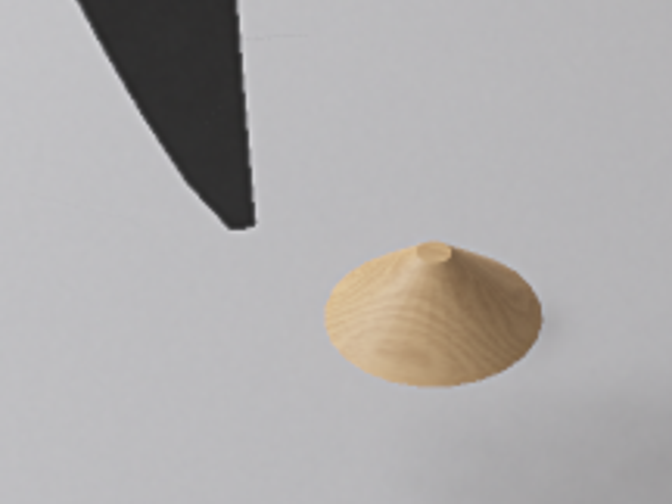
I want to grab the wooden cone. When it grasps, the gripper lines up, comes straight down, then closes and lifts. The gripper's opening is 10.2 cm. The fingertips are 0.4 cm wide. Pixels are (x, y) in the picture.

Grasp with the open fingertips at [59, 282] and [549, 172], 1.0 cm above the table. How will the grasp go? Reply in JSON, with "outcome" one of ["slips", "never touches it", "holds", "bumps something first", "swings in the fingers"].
{"outcome": "never touches it"}
